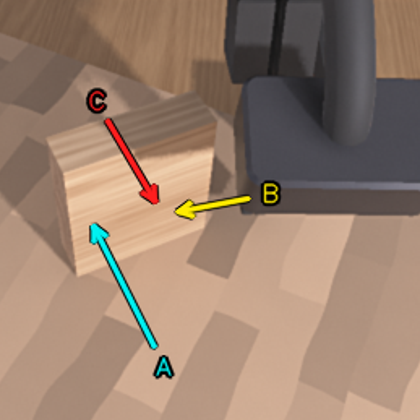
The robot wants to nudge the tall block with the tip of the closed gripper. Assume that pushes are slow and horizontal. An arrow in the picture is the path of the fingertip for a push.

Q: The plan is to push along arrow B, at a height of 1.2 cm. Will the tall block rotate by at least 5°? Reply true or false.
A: false
